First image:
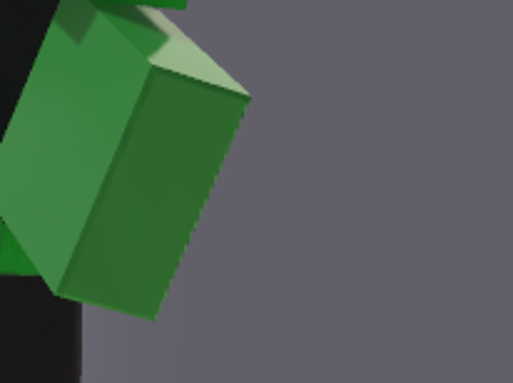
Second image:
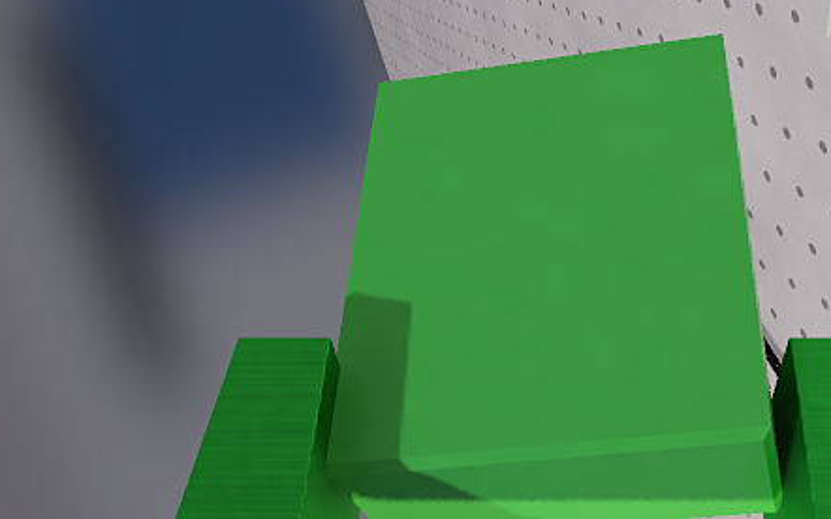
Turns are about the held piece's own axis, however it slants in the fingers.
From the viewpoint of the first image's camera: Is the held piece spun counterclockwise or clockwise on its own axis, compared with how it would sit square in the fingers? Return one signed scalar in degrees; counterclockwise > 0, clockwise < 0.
-12
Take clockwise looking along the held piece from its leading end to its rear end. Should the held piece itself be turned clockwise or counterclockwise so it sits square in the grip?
counterclockwise
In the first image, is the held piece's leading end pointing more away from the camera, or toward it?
toward
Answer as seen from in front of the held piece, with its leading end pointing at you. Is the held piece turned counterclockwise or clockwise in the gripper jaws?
clockwise
